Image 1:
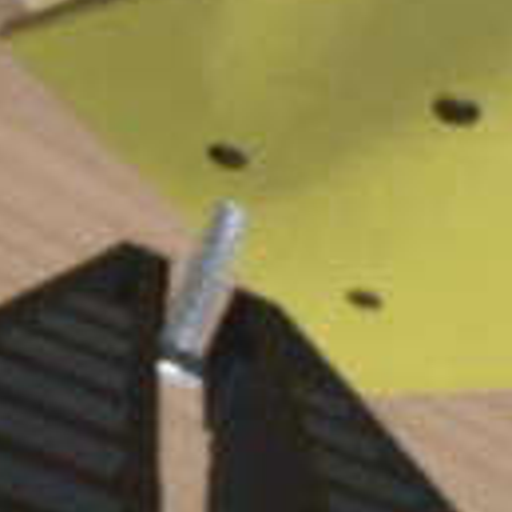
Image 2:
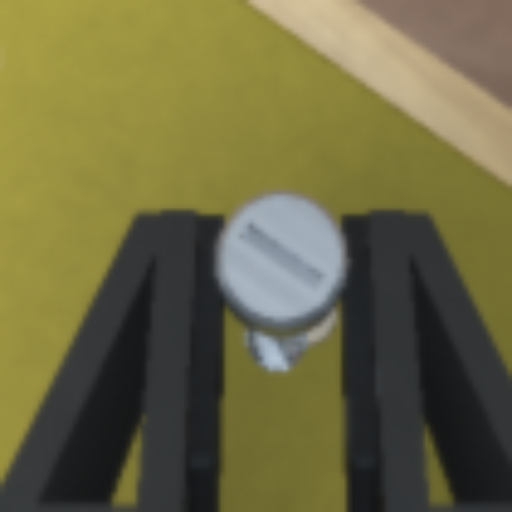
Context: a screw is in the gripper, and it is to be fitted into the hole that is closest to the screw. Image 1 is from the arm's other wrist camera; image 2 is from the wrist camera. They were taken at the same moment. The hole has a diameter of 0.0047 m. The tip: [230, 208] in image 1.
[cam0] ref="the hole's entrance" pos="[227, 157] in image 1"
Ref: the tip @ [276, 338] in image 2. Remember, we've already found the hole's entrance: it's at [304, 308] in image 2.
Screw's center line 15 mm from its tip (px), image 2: [280, 274]
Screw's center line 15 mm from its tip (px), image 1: [178, 340]
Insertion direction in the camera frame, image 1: [0.31, -0.84, 0.46]
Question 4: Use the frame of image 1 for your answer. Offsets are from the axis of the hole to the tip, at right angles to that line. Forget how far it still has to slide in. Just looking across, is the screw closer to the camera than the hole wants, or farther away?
closer
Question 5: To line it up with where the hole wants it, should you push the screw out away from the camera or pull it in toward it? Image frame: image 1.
Push out
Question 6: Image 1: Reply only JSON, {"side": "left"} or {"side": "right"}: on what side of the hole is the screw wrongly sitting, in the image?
{"side": "right"}
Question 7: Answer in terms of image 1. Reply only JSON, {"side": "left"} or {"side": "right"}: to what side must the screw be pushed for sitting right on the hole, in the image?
{"side": "left"}
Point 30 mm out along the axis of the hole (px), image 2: [323, 317]
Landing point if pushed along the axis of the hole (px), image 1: [249, 157]
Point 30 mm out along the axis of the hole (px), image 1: [136, 400]
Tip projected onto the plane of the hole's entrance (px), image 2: [274, 335]
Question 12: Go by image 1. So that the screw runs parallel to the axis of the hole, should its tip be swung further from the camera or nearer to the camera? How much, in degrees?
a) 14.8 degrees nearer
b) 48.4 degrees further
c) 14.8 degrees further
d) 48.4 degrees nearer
c
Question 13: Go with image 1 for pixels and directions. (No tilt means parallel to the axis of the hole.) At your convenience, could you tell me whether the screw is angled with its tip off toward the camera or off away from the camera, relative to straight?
Toward
